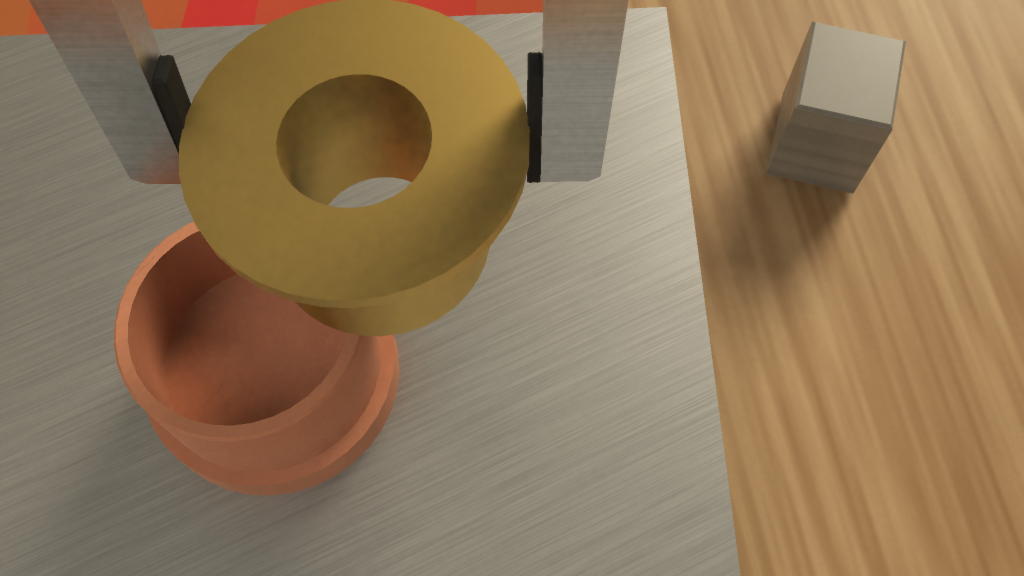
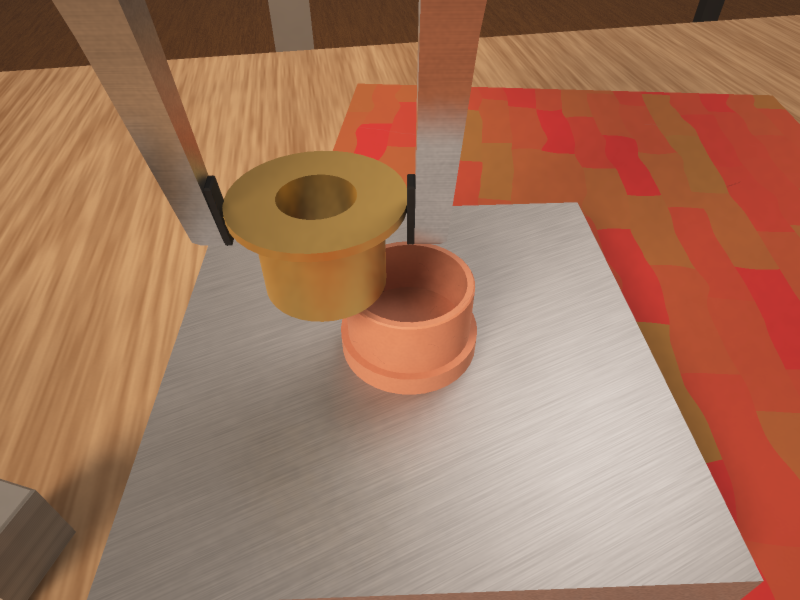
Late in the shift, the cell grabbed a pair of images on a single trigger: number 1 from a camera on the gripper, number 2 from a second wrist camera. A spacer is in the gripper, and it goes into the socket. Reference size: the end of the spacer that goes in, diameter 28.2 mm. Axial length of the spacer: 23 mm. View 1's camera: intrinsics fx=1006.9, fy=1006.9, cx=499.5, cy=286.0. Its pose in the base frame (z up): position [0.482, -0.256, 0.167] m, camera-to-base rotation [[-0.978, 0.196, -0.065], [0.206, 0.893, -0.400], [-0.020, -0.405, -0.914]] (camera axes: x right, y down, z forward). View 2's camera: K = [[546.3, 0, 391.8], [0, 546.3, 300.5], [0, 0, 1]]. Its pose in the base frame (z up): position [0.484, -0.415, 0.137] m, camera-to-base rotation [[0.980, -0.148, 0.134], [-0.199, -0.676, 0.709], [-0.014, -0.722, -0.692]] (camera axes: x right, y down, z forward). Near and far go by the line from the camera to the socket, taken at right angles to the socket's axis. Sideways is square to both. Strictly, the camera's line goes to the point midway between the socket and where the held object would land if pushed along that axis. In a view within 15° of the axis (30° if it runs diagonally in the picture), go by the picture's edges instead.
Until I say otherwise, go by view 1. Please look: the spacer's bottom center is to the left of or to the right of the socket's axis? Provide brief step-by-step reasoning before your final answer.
Bottom at (381, 234), socket at (239, 317)
Gap along the axis ≈ 8.0 mm
Pushed straight in, it lands at (389, 260)
Its miss has a component of 160.0 px to the right
Scale that way ≈ 7.52 px/mm
Offset = 160.0 / 7.52 = 21.3 mm
Answer: Right
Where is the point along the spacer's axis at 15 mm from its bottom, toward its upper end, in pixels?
(364, 175)
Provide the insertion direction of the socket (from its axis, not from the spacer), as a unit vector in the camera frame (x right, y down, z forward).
[0.02, 0.40, 0.91]
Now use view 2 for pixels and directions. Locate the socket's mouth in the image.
(409, 280)
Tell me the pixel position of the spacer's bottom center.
(326, 278)
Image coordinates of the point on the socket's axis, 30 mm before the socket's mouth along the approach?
(410, 177)
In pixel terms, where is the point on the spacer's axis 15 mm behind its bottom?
(320, 226)
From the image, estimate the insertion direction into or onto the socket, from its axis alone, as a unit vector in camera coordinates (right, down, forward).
[0.01, 0.72, 0.69]
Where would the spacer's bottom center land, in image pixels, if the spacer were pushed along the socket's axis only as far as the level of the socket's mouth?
(329, 303)
